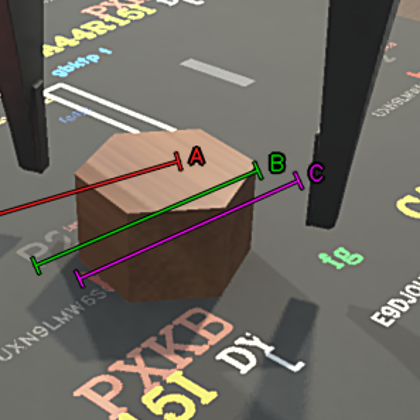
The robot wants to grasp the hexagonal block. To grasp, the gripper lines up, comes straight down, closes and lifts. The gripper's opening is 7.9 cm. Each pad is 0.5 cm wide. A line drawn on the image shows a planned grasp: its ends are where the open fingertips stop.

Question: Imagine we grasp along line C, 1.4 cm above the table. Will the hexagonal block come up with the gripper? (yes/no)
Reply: yes
